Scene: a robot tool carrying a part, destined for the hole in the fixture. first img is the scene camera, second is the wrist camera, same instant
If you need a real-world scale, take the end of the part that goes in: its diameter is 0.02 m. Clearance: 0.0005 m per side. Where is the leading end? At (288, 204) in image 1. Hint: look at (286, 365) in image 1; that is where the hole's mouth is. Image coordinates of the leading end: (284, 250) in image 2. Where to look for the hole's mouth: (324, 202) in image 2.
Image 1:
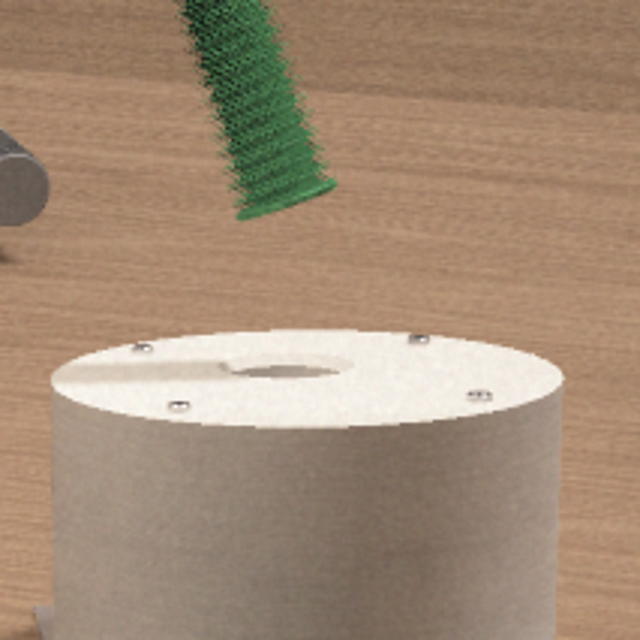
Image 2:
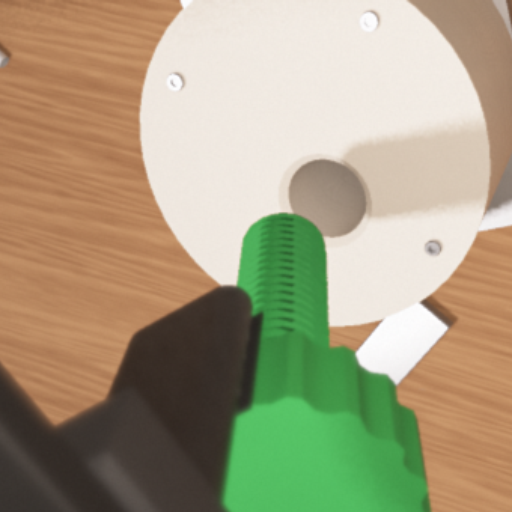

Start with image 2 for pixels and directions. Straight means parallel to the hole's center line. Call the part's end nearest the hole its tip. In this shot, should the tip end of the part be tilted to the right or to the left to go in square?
It should be tilted to the right.

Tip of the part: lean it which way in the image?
Right

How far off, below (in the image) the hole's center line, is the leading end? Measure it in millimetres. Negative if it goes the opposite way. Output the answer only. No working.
0

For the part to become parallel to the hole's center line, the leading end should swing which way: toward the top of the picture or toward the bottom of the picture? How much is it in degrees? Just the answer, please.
1.2° down

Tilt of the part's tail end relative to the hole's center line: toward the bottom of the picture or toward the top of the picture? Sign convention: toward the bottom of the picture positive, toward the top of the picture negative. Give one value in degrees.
1.2
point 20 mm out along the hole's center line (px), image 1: (287, 256)
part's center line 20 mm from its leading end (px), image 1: (253, 98)
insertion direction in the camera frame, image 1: [0.04, 0.96, 0.27]
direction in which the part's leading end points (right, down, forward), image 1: [0.33, 0.93, 0.13]
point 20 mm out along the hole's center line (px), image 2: (297, 234)
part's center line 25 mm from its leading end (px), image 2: (281, 306)
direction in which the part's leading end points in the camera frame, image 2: [0.00, -0.60, 0.80]
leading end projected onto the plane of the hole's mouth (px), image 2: (324, 202)
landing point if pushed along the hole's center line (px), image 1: (286, 365)
